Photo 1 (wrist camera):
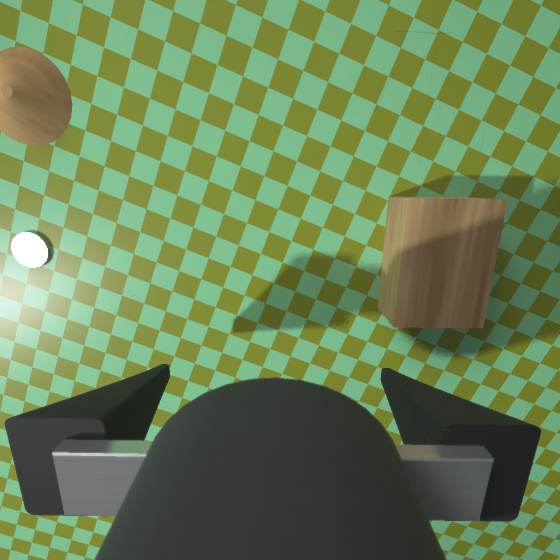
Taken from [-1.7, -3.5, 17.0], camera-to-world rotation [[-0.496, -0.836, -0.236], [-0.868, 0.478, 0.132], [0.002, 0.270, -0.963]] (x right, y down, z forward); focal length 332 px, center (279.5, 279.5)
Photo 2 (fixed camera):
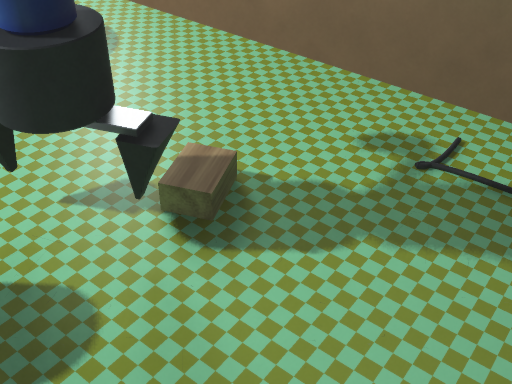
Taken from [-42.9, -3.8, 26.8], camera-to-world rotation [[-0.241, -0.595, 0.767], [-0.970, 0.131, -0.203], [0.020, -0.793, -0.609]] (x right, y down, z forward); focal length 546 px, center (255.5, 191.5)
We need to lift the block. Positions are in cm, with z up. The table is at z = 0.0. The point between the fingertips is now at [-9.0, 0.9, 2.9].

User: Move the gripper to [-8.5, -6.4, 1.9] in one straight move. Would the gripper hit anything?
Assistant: Yes.
